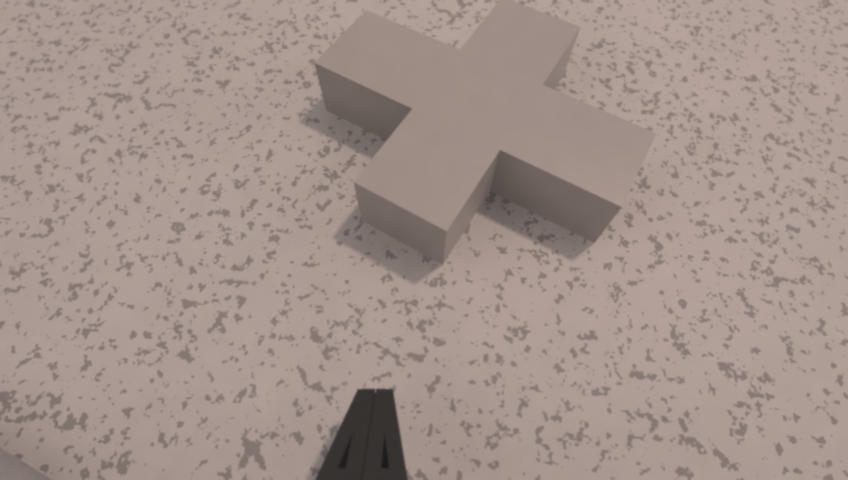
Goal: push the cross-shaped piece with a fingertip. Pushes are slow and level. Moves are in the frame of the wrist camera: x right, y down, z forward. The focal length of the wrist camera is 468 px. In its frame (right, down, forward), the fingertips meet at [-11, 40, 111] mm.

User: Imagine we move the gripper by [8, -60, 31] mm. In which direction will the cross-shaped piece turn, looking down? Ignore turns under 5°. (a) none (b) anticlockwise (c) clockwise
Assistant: c
